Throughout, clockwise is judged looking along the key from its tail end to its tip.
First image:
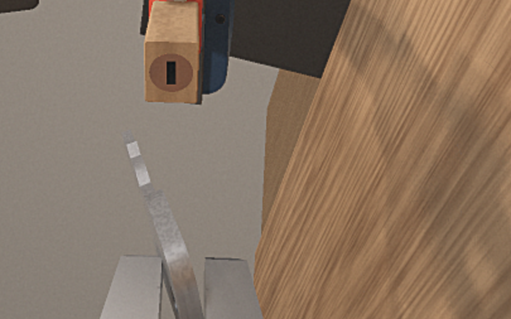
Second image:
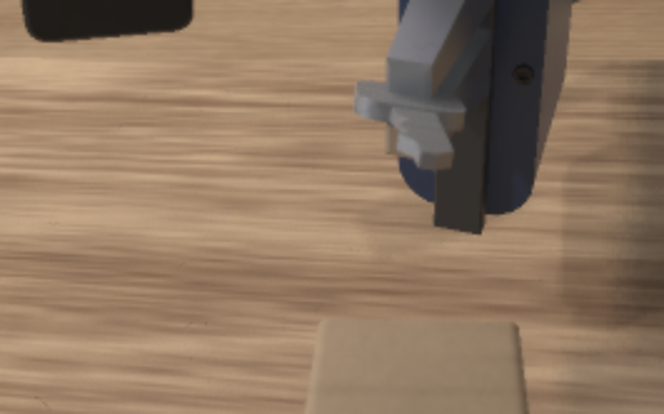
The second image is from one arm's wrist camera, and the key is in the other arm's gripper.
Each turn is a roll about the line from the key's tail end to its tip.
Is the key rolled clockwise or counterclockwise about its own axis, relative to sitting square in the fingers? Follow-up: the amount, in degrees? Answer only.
Counterclockwise, 10.8 deg

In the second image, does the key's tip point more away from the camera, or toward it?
Toward
